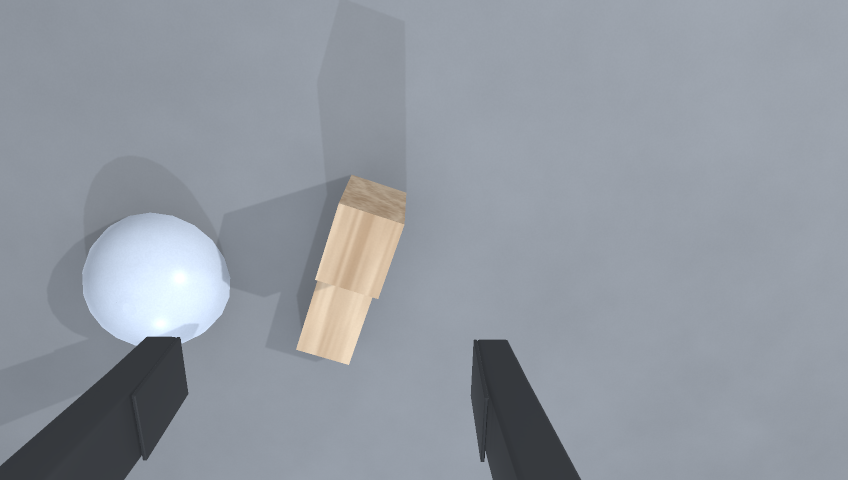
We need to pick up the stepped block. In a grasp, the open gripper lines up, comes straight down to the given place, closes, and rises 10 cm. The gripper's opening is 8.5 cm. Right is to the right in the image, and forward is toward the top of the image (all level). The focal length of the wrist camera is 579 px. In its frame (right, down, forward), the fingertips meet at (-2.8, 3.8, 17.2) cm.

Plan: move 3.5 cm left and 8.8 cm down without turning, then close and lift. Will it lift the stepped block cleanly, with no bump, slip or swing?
No

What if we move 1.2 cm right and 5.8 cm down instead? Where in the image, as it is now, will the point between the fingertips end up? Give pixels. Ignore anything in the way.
(381, 285)

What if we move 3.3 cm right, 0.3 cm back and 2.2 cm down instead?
(437, 339)

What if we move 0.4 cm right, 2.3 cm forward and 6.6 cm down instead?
(359, 223)

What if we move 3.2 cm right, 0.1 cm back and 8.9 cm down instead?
(429, 259)

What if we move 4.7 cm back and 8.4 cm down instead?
(360, 355)

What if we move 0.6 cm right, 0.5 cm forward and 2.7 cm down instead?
(356, 311)

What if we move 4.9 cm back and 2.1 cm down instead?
(344, 454)
